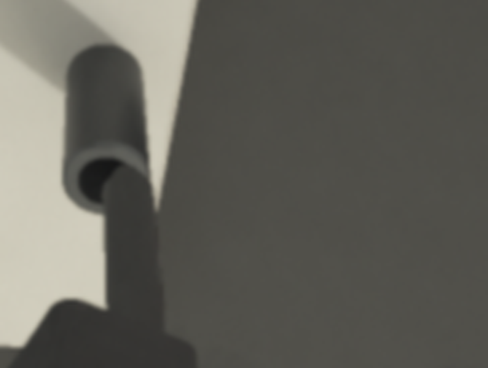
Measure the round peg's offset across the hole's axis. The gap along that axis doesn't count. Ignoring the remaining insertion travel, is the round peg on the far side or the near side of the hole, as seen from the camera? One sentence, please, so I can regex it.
It is on the near side.

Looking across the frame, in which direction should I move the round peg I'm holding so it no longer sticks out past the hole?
To the left.

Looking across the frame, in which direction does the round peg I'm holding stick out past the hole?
To the right.

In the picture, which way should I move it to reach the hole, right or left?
left
